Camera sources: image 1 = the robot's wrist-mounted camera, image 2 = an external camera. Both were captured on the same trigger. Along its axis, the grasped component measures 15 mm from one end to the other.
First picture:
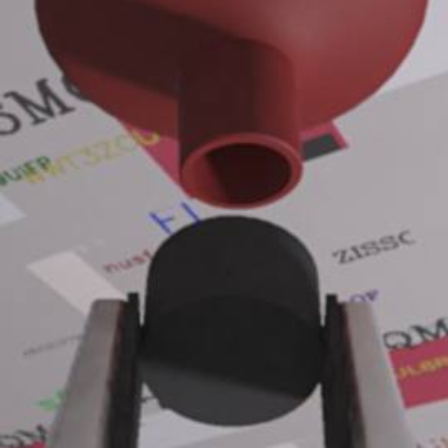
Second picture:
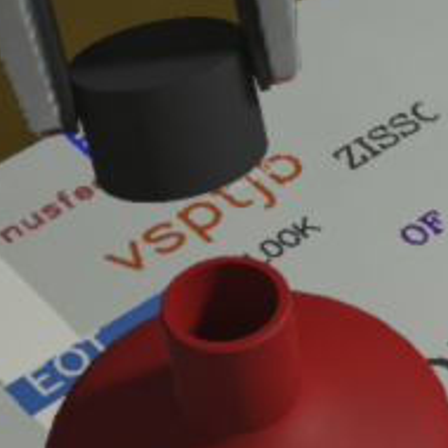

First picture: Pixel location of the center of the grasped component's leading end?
(232, 282)
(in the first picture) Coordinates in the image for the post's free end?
(241, 174)
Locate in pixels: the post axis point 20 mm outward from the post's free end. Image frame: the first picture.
(247, 294)
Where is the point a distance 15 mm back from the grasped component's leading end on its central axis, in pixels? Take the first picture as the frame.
(231, 363)
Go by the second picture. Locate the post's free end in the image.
(225, 301)
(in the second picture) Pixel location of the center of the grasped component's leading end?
(182, 162)
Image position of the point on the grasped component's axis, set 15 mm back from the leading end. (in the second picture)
(156, 54)
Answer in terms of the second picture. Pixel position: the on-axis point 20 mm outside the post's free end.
(207, 194)
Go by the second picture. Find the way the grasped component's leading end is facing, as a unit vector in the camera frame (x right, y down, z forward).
[0.16, 0.87, 0.47]
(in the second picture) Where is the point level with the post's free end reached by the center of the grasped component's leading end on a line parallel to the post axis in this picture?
(203, 276)
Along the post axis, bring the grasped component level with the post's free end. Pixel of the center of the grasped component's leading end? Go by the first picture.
(226, 151)
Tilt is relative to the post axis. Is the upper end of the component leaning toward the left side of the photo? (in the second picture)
Yes
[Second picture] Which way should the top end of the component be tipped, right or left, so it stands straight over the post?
It should be tipped right.
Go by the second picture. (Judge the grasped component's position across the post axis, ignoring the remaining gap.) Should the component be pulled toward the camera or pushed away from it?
pulled
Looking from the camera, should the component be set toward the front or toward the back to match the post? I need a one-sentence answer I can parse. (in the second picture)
It should be set toward the front.
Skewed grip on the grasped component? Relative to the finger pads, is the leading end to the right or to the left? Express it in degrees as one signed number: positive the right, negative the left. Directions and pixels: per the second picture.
0
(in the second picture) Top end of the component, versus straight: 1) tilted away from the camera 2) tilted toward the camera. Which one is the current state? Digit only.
1
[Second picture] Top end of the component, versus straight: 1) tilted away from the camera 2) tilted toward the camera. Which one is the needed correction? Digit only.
2
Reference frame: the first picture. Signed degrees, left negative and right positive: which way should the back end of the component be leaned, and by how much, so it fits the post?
+2°
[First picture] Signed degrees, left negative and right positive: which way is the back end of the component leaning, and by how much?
-2°
